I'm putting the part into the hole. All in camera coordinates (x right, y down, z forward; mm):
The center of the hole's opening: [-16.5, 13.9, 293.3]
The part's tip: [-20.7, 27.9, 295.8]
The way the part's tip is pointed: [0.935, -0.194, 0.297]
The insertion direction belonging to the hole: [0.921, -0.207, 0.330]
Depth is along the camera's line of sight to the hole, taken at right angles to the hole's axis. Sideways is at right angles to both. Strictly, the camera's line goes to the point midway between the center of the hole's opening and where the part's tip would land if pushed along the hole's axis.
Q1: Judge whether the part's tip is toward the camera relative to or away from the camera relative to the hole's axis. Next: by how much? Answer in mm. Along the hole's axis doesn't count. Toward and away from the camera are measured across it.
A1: Away, 5 mm
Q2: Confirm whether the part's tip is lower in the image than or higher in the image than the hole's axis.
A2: Lower
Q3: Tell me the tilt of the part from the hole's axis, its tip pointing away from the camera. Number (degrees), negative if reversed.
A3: -2
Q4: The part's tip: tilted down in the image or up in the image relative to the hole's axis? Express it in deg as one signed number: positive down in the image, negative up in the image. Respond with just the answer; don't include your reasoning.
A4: +1
